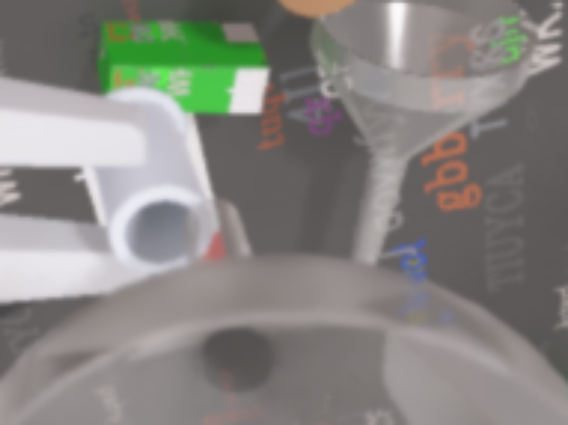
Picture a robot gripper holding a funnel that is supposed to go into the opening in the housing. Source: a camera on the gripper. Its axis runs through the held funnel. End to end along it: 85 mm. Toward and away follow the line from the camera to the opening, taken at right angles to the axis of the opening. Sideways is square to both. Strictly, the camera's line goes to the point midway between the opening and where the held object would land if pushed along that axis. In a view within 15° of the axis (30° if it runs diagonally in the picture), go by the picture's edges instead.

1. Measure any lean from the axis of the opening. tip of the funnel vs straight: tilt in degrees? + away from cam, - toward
+13°
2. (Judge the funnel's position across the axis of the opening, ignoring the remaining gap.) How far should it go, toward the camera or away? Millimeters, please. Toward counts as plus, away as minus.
-3.3 mm
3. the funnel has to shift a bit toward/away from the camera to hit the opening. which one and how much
away, 3.3 mm
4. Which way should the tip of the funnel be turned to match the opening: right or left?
Left
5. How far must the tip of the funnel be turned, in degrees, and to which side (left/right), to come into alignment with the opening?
4 degrees, left
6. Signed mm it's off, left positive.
-7.6 mm
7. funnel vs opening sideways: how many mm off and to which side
7.6 mm, right
